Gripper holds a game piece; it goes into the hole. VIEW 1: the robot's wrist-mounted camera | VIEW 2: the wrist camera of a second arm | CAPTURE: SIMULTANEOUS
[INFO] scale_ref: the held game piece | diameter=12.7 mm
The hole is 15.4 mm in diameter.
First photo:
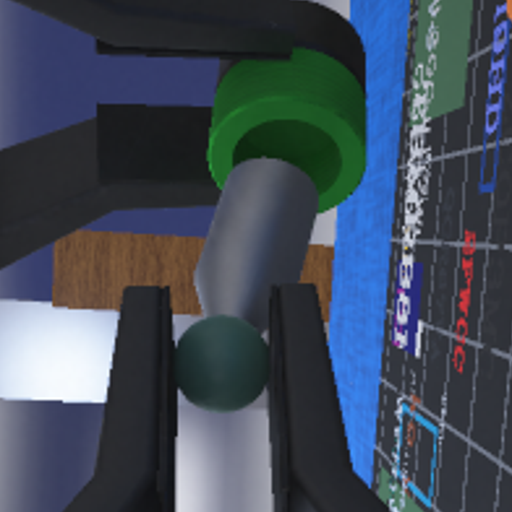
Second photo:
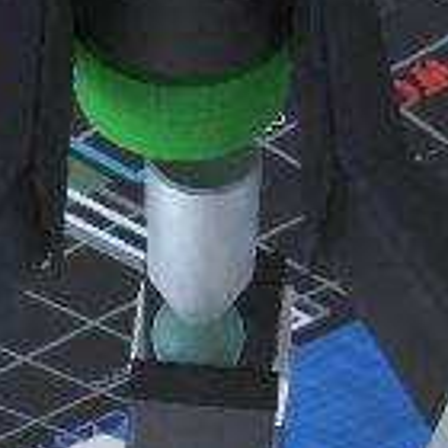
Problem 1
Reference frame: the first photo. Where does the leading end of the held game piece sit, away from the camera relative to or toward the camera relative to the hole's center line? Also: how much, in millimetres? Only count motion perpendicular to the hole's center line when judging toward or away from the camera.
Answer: toward, 2.7 mm
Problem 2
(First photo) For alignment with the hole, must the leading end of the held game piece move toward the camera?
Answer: no
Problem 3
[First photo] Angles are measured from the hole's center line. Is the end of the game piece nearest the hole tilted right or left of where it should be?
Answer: right
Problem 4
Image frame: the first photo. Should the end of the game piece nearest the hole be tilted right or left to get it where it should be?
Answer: left
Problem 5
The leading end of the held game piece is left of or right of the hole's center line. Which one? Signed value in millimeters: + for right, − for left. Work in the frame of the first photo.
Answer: -1.7
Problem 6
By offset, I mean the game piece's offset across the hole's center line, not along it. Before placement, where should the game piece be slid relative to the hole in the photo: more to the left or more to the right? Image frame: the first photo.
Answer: It should be slid more to the right.
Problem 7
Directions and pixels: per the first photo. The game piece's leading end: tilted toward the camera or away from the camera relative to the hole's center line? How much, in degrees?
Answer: away, 1°
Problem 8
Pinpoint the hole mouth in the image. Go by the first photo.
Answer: (286, 162)
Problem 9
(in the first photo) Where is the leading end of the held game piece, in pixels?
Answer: (272, 193)
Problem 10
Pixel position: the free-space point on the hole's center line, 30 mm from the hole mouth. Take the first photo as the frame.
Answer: (277, 327)
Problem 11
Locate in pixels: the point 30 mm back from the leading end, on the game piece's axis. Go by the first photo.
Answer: (220, 367)
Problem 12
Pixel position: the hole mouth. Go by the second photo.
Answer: (181, 82)
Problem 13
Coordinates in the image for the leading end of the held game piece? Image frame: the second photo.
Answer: (204, 152)
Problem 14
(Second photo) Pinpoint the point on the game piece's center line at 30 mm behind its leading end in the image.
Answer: (198, 336)
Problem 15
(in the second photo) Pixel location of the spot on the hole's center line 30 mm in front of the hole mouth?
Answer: (178, 250)
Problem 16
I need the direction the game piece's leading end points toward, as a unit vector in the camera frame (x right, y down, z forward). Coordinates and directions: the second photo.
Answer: [0.03, -0.81, -0.58]
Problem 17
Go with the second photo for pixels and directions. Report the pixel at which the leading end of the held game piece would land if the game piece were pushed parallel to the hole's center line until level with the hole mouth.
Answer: (206, 95)
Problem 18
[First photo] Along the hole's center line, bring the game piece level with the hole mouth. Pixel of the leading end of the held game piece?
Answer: (275, 146)
